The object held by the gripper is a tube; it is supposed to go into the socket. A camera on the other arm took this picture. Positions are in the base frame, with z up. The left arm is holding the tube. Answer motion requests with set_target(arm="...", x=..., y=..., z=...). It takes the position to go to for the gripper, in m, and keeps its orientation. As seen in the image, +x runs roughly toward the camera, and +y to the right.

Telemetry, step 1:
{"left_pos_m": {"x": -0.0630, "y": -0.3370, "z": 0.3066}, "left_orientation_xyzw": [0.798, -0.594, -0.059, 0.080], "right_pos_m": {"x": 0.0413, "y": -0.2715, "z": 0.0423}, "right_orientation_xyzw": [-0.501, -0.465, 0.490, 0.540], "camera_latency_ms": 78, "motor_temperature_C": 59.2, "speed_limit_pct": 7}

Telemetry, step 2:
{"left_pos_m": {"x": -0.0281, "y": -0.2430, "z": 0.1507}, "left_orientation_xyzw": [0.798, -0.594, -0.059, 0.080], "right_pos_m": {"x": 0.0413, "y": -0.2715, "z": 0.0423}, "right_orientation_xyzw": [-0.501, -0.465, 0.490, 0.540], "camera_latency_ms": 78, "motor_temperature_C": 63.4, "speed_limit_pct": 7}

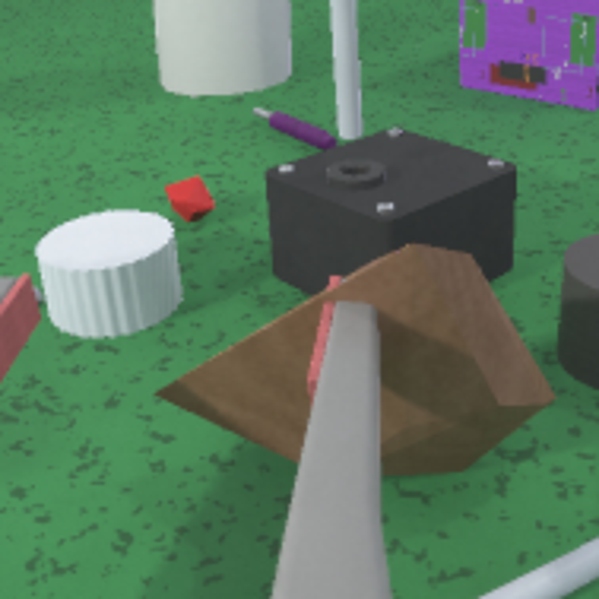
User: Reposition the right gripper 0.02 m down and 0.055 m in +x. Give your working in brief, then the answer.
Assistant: Now at {"x": 0.0413, "y": -0.2715, "z": 0.0423}
Move by {"x": 0.0550, "y": 0.0000, "z": -0.0200}
x: 0.0413 + 0.0550 = 0.0963
y: -0.2715 + 0.0000 = -0.2715
z: 0.0423 - 0.0200 = 0.0223
Final answer: set_target(arm="right", x=0.0963, y=-0.2715, z=0.0223)
